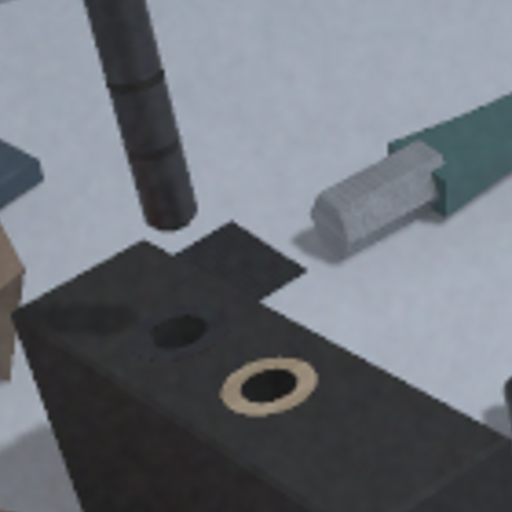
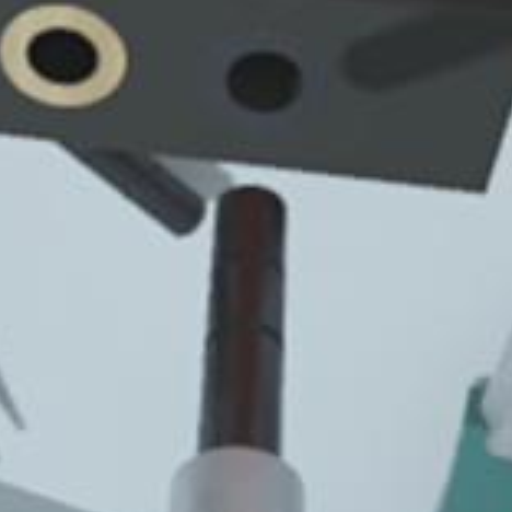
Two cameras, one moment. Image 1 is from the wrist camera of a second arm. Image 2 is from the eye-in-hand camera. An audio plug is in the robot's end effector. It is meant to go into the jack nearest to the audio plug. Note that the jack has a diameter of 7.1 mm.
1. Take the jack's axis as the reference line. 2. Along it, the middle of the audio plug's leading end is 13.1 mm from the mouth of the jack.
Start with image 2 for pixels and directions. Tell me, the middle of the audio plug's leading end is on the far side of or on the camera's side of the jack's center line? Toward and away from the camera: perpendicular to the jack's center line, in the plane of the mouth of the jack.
Far side
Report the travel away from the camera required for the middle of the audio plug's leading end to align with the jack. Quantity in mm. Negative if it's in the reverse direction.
-3
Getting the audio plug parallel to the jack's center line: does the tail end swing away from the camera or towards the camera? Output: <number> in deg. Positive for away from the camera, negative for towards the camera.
0
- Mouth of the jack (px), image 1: [178, 332]
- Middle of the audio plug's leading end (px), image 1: [173, 222]
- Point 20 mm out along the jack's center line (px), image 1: [135, 175]
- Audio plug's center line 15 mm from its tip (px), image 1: [139, 93]
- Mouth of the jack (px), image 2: [264, 82]
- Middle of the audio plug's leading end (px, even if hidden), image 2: [251, 203]
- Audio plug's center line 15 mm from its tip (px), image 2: [245, 333]
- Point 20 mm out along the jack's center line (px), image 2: [257, 235]
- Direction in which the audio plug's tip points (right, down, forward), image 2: [0.02, -0.66, 0.75]
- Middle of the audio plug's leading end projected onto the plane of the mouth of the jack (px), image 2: [256, 107]
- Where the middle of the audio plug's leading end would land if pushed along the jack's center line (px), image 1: [199, 321]
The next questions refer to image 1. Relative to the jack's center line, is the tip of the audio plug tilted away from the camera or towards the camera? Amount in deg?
0 degrees
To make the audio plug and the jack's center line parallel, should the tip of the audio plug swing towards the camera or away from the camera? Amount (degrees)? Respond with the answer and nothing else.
0 degrees
